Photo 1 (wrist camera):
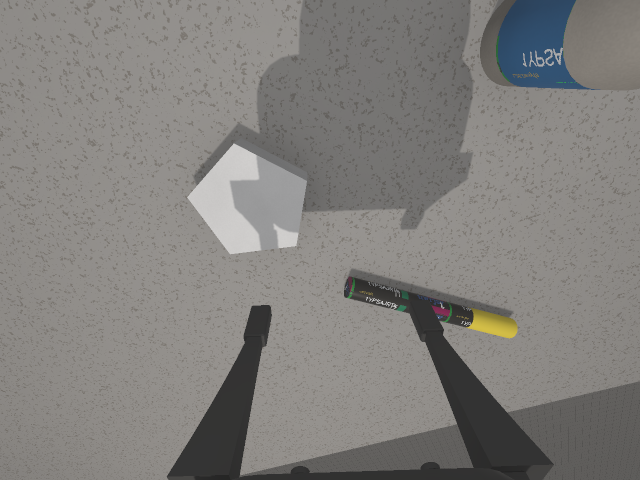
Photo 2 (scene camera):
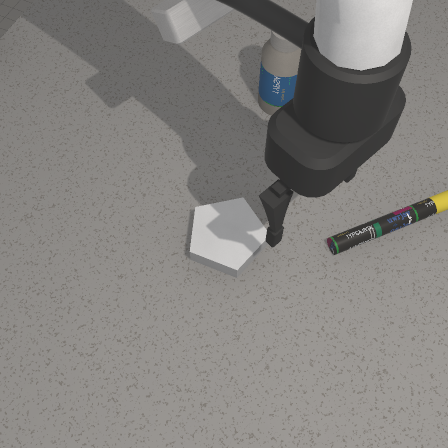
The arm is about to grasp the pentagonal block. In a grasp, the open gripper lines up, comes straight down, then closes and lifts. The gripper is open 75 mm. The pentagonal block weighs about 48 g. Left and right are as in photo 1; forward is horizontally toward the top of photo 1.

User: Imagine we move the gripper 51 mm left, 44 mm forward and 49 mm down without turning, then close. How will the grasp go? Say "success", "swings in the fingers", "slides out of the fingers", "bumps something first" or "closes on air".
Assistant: success

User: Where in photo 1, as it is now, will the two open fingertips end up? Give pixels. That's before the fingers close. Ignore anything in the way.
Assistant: [193, 202] and [315, 198]

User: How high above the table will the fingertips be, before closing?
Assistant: 7 mm
